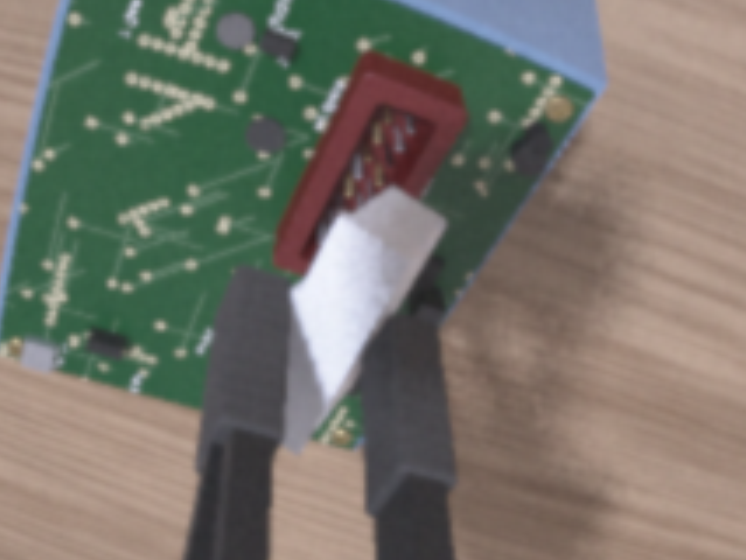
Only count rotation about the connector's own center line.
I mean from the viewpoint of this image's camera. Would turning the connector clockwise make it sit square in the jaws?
no
